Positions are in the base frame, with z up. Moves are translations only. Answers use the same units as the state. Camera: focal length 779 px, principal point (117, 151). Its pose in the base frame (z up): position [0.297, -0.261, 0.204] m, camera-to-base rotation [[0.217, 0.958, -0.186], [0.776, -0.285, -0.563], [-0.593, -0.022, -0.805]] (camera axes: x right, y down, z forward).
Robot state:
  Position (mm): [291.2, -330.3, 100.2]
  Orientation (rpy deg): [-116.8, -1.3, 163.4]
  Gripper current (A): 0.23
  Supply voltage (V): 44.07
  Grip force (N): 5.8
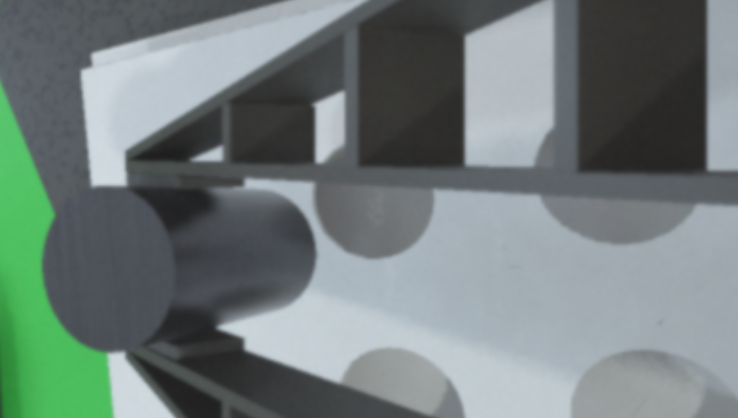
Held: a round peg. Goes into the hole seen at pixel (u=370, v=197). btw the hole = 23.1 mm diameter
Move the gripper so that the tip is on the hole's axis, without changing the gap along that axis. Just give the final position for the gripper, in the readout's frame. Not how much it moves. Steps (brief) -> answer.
Now at [291.2, -330.3, 100.2]
Move by [-5.2, 14.4, 0.0]
x: 291.2 - 5.2 = 286.0
y: -330.3 + 14.4 = -315.9
z: 100.2 + 0.0 = 100.2
=> [286.0, -315.9, 100.2]
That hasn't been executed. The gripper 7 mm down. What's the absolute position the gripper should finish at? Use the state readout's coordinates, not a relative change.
[291.2, -330.3, 93.2]
